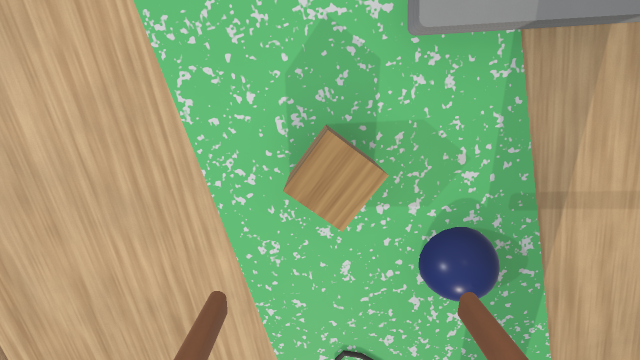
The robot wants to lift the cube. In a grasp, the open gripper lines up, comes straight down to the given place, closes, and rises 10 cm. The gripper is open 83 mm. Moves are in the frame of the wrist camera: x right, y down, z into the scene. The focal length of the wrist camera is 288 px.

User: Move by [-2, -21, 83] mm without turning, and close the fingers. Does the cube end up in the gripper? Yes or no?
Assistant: No
